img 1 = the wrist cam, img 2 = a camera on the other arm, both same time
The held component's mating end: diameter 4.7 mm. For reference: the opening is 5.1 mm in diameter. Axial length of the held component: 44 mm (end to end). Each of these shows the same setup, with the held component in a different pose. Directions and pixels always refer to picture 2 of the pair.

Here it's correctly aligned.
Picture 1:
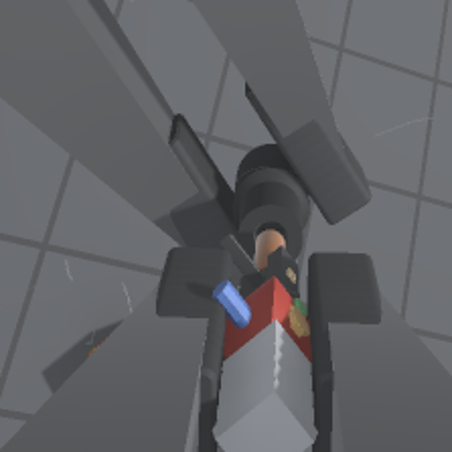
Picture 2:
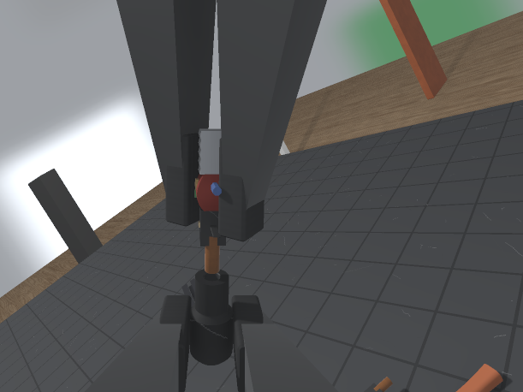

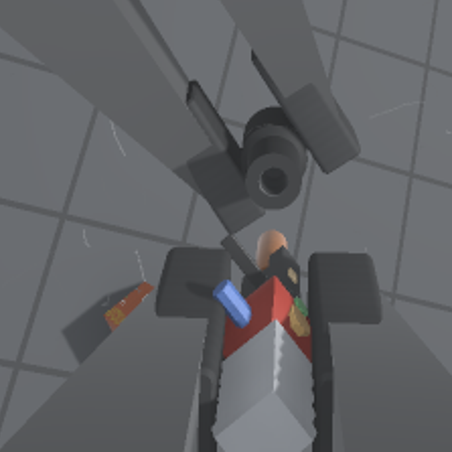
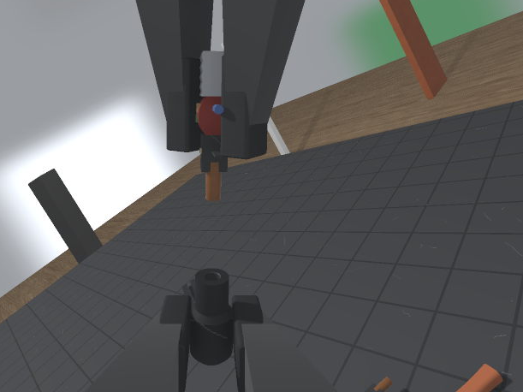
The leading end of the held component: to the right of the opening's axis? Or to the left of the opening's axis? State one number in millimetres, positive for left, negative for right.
-0.1
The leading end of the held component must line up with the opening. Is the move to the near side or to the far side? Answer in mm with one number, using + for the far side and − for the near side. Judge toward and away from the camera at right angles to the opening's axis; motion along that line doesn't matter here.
-0.1
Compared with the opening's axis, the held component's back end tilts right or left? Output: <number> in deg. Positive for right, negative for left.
0
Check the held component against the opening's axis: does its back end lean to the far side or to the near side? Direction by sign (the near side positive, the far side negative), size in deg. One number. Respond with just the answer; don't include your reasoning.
0
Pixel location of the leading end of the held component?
(213, 198)
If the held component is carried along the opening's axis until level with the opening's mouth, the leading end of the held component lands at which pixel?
(212, 276)
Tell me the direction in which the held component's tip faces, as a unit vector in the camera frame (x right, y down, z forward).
[-0.02, 0.99, 0.10]

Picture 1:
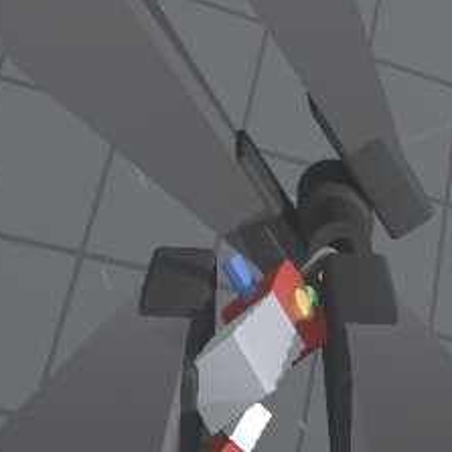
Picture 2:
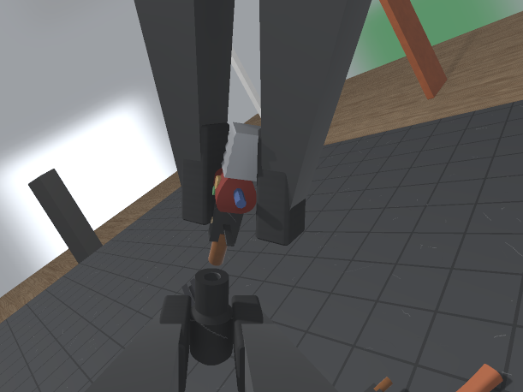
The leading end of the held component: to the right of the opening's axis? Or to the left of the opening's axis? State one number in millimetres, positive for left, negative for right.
-1.1
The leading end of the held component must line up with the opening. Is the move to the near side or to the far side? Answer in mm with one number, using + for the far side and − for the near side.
2.6
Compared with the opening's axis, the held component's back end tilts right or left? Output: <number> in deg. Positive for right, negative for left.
11
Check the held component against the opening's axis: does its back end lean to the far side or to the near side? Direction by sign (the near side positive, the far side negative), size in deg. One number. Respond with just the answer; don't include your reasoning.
18
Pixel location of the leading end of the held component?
(215, 260)
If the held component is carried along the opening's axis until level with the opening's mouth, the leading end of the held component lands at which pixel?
(215, 280)
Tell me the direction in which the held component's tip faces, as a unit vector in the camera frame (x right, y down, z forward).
[-0.19, 0.90, 0.39]

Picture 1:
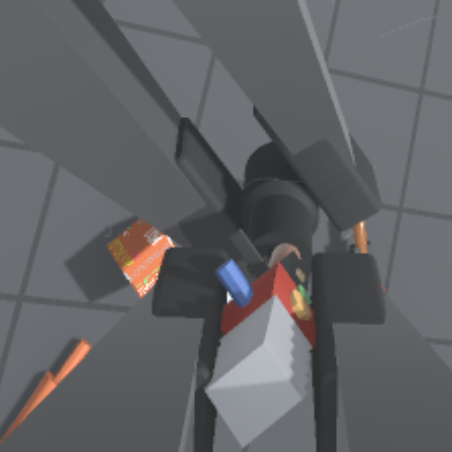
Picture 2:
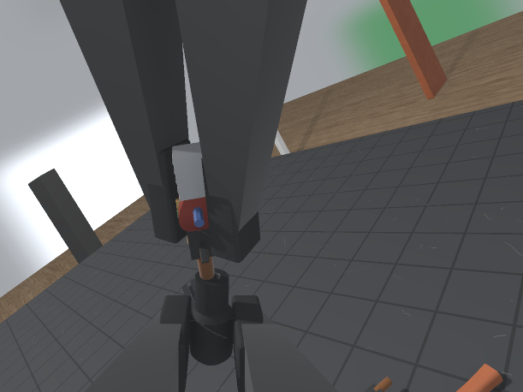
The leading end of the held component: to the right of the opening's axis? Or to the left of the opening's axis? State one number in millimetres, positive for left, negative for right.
1.5
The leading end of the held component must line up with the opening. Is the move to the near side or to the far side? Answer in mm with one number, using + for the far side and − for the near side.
0.5
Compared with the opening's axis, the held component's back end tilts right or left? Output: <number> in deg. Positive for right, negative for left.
-7
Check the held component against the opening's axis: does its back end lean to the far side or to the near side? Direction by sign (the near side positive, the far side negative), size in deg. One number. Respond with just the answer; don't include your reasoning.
20
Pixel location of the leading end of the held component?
(207, 274)
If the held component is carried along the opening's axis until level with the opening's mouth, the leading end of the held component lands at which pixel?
(207, 277)
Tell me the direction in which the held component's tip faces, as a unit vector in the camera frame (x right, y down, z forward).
[0.11, 0.90, 0.42]

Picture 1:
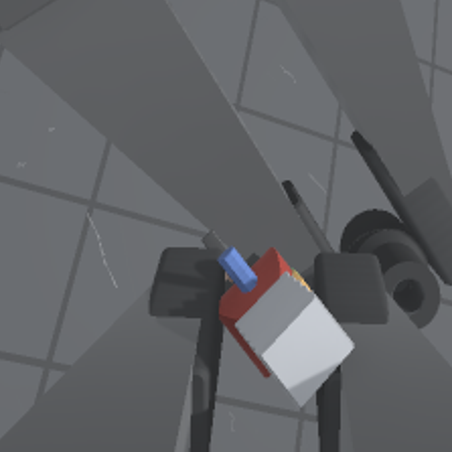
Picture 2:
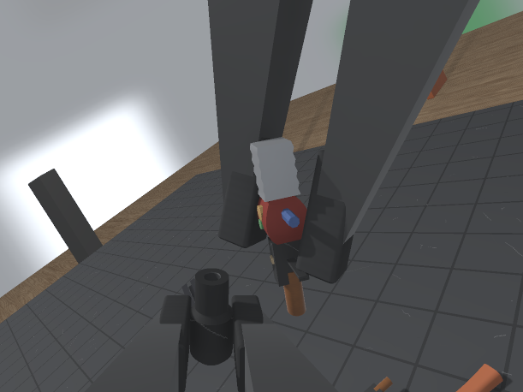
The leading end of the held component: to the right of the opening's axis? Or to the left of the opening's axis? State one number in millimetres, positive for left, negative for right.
-23.8
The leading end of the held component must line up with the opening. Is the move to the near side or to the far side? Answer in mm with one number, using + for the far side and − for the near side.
17.6
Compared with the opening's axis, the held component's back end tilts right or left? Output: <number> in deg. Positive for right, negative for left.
-10
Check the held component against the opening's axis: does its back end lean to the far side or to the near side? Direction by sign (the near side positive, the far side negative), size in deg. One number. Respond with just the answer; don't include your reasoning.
4
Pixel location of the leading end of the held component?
(296, 310)
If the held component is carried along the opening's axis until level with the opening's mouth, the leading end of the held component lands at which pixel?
(296, 317)
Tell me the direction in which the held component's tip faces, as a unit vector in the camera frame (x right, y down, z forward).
[0.18, 0.97, 0.14]
